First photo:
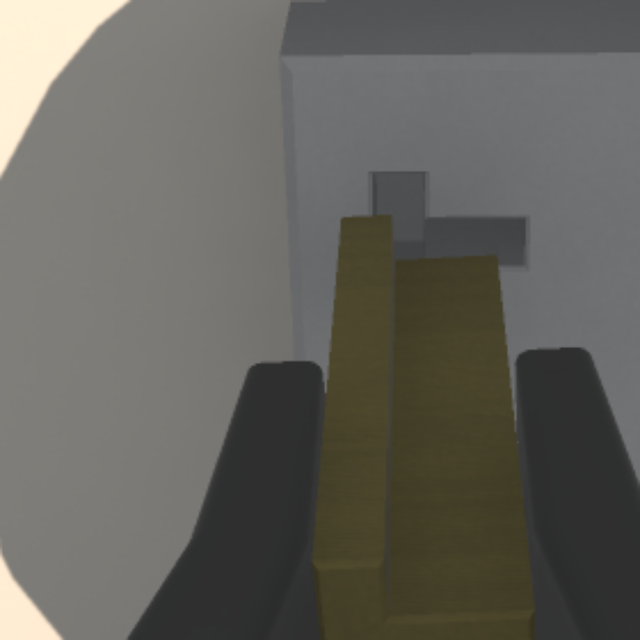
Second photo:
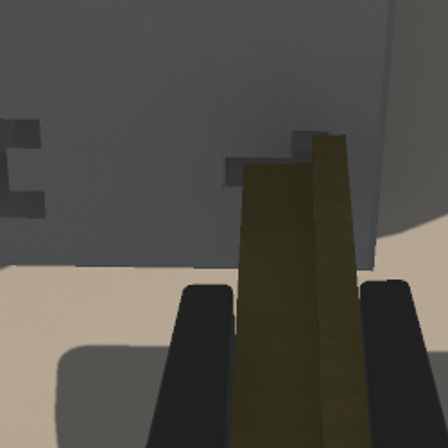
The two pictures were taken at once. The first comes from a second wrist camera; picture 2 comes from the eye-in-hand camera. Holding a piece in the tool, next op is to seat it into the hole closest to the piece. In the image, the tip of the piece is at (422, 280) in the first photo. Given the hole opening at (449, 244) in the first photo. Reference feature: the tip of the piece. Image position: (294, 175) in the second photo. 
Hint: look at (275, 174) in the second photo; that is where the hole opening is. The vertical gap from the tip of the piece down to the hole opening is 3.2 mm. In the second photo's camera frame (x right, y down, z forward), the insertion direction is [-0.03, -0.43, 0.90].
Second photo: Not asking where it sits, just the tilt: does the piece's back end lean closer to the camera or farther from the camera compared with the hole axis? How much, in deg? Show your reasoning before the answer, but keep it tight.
If it were straight, the piece would be seen about 37° from end-on
It's seen about 37° from end-on
Its back end leans 37 - 37 = 0°
=> 0 deg
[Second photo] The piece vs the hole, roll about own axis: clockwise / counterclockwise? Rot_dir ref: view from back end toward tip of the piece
Counterclockwise
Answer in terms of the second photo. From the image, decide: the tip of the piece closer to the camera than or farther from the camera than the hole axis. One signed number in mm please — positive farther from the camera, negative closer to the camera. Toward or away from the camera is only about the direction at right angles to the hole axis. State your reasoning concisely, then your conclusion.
The second photo: tip at (294, 175), hole at (275, 174)
The first photo: tip at (422, 280), hole at (449, 244)
Let g be the gap along the axis, d the offset away from the second photo's camera, and s the offset to the right in the second photo
s ≈ 2.8 mm
In the second photo it looks 0.2 mm out along the axis: 0.6 g + 0.8 d - 0.01 s = 0.2
In the first photo it looks 3.3 mm out along the axis: 0.43 g - 0.9 d - 0.01 s = 3.3
Solving: g = 3.2 mm, d = -2.1 mm
=> -2.1
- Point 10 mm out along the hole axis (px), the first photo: (451, 291)
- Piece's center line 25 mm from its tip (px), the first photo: (424, 414)
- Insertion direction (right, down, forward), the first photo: [0.00, -0.49, 0.87]
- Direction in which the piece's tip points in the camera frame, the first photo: [0.00, -0.49, 0.87]
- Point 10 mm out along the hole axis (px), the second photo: (275, 217)
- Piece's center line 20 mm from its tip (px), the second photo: (296, 269)
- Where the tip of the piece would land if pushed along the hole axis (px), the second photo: (294, 162)
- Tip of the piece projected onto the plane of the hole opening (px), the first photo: (422, 265)
